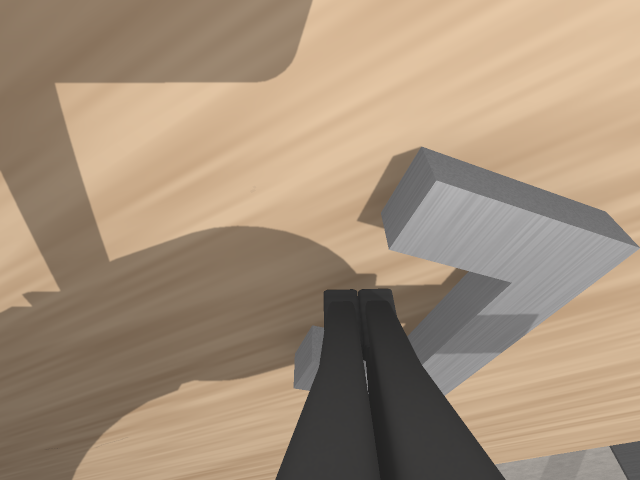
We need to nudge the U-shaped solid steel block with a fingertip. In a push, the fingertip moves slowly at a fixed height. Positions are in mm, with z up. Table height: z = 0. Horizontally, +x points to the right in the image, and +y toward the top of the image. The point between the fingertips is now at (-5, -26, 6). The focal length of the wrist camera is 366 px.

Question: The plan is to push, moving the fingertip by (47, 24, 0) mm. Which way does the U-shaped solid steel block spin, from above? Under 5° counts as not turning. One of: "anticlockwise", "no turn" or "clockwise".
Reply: clockwise
